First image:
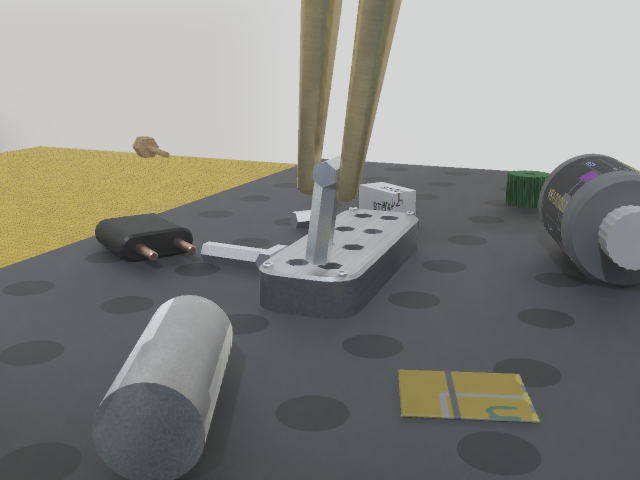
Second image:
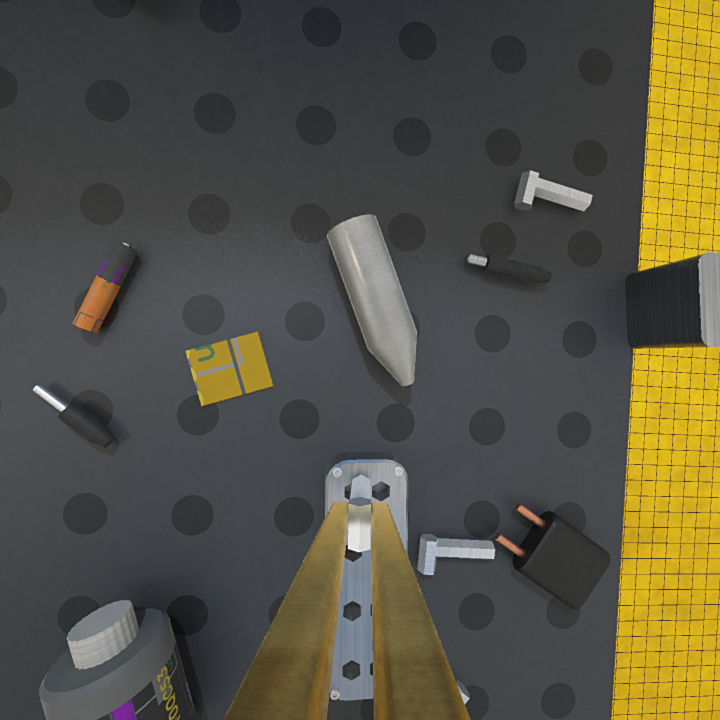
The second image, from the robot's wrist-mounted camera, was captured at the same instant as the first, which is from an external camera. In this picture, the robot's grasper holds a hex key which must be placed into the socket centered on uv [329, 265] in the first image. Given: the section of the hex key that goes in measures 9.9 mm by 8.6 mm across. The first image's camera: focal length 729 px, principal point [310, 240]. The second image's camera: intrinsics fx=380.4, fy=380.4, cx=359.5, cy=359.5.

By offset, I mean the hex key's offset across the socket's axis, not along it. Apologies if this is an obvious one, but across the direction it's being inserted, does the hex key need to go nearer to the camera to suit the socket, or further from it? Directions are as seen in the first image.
further

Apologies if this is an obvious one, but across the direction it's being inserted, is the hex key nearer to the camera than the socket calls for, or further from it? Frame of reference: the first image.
nearer

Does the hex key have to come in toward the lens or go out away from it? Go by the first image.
out

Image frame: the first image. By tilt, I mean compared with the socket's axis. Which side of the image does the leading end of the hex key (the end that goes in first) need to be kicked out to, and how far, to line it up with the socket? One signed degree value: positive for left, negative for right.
-7°

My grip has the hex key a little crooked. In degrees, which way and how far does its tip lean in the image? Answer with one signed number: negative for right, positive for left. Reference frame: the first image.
7°

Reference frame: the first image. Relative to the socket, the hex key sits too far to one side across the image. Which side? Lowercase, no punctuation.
left

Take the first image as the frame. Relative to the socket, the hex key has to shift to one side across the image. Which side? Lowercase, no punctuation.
right

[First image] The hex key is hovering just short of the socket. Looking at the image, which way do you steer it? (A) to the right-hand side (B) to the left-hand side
A

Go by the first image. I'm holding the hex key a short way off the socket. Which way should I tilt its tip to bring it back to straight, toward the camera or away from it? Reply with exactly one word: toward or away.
toward

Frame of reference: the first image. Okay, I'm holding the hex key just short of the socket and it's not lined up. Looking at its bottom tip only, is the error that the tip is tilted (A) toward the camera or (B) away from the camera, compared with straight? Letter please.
B
